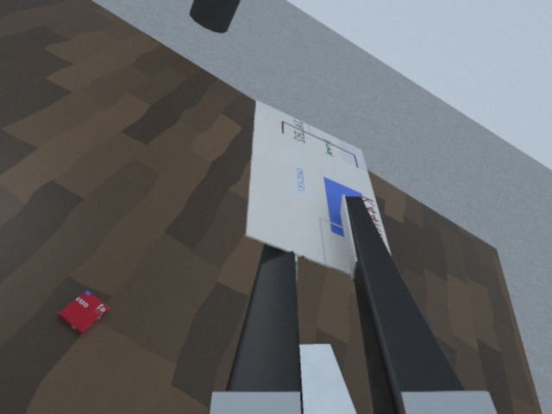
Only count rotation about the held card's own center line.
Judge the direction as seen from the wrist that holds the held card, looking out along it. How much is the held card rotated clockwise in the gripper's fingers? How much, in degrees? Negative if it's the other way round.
27

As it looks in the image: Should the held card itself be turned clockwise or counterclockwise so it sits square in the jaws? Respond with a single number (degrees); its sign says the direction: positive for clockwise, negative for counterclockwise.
-27
